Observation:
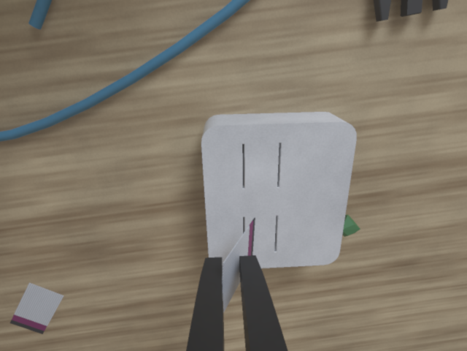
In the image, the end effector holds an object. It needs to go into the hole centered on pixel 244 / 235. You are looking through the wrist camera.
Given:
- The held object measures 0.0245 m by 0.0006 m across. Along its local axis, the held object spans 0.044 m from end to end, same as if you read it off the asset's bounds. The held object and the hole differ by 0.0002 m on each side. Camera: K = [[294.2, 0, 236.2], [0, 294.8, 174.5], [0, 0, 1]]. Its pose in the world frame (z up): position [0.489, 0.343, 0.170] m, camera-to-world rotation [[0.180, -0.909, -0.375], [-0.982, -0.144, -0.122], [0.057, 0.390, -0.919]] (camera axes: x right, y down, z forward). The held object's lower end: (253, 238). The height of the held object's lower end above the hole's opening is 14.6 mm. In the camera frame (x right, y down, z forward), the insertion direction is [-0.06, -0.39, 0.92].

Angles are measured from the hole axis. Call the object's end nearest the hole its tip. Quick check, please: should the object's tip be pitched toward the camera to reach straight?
Yes
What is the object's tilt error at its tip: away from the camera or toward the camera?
The tip is off by 11° away from the camera.
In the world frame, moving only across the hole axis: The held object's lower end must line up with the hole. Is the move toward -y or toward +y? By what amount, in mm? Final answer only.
+y, 2.2 mm
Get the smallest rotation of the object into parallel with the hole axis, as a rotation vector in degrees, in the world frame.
[23, -3, 0]
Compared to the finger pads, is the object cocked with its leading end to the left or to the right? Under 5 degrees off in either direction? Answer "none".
Right
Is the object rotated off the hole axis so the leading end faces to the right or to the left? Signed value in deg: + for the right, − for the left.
21
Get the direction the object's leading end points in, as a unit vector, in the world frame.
[-0.05, -0.39, -0.92]
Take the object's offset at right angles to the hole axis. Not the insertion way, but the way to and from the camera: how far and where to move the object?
7.3 mm farther from the camera
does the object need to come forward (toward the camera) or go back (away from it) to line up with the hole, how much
back, 7.3 mm
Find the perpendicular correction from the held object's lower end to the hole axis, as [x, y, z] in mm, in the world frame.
[-8.5, 2.2, 0.0]
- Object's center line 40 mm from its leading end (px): (226, 284)
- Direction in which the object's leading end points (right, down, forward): [0.33, -0.26, 0.91]
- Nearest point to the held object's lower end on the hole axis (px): (246, 251)
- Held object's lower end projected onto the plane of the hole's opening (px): (250, 223)
